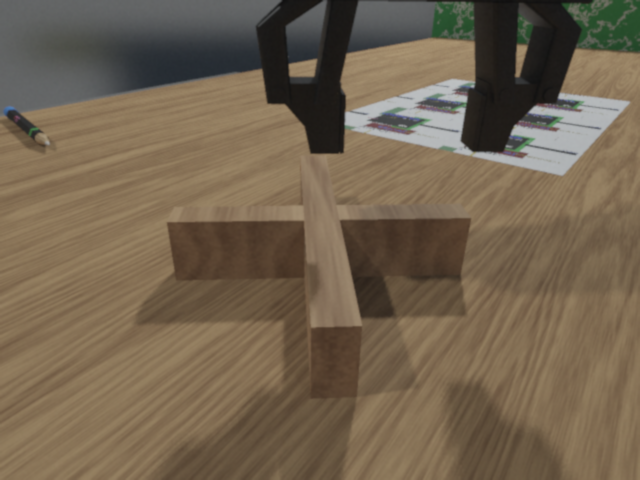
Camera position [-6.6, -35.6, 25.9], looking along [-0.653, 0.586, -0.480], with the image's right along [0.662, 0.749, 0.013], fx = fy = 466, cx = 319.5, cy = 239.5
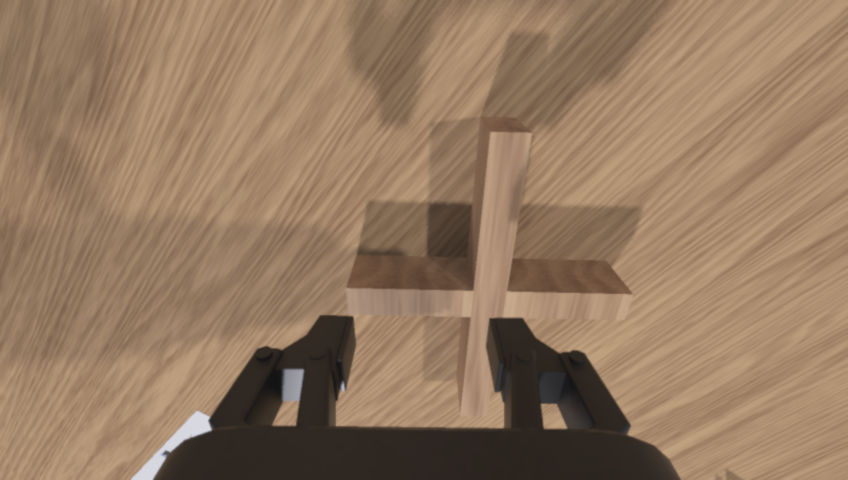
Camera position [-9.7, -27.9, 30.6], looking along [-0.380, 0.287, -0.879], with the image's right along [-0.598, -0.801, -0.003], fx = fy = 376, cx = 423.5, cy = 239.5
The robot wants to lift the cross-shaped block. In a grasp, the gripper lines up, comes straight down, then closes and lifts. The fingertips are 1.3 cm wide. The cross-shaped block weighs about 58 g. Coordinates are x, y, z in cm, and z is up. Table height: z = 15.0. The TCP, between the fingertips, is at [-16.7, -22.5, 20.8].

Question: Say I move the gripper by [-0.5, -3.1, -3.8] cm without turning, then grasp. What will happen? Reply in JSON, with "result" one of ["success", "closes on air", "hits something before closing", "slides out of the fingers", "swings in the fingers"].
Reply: {"result": "success"}
